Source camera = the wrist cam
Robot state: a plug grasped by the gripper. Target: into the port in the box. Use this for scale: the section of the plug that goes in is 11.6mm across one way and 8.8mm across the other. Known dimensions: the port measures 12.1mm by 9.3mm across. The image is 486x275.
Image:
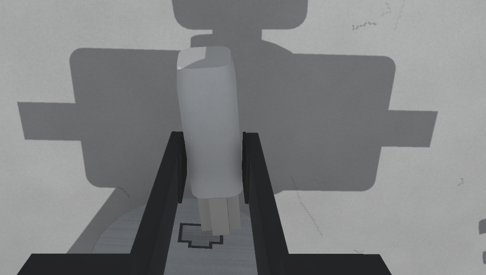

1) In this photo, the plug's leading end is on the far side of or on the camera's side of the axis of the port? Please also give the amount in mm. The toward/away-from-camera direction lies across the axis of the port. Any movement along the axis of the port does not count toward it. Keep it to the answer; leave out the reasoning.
Camera's side, 5 mm
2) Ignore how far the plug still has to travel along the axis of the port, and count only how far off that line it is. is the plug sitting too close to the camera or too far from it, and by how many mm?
too close to the camera, 5 mm
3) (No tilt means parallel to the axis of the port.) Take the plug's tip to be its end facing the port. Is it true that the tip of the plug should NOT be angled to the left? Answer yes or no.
no
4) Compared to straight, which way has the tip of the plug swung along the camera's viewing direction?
Away from the camera
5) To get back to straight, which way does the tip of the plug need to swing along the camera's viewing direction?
Toward the camera
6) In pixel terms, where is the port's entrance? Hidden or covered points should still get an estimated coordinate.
(201, 233)
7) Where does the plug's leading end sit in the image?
(221, 222)
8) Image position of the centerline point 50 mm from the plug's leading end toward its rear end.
(206, 75)
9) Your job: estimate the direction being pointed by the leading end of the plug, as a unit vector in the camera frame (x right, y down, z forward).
[0.04, 0.82, 0.58]
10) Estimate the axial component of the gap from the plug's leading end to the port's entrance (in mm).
9 mm
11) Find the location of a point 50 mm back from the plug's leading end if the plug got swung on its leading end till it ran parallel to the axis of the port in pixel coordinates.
(233, 69)
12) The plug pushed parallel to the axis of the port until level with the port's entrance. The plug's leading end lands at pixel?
(219, 245)
